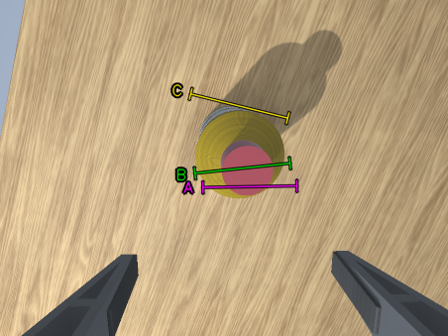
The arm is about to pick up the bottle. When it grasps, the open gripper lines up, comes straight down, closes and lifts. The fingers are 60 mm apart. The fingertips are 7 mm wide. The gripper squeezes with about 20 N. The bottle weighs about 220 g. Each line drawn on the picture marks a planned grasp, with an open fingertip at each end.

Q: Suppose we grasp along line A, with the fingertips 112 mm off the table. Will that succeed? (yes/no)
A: no
